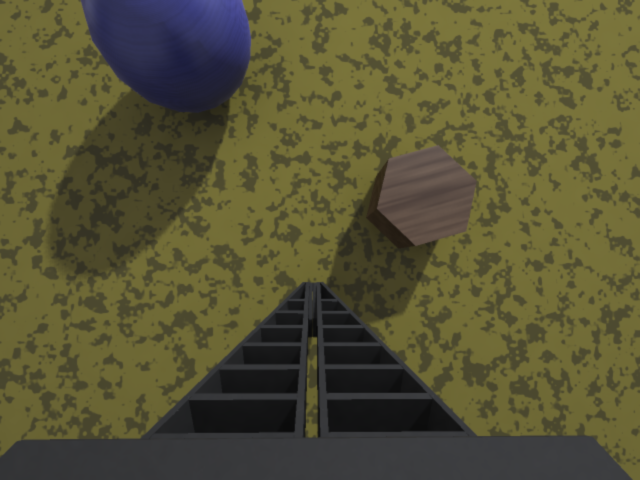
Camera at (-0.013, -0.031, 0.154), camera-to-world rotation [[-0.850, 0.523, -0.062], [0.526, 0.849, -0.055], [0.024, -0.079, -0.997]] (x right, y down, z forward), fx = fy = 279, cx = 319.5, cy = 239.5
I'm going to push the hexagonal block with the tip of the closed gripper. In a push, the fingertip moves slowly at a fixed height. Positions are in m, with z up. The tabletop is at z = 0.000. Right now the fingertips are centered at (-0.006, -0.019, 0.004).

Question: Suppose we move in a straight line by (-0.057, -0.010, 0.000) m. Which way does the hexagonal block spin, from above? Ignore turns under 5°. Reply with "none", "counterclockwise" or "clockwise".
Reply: none

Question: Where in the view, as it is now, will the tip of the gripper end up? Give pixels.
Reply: (392, 218)
